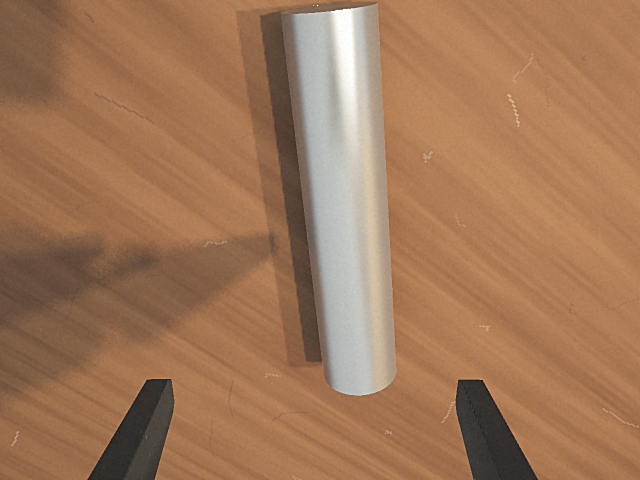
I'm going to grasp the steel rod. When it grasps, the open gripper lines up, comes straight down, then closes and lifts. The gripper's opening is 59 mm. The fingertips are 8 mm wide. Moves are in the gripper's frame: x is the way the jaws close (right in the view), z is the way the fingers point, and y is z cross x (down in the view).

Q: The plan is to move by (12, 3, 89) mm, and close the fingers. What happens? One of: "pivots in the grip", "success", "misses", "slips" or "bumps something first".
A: slips

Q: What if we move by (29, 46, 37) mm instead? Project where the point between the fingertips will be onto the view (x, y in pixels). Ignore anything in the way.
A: (413, 429)

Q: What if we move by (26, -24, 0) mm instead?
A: (450, 291)
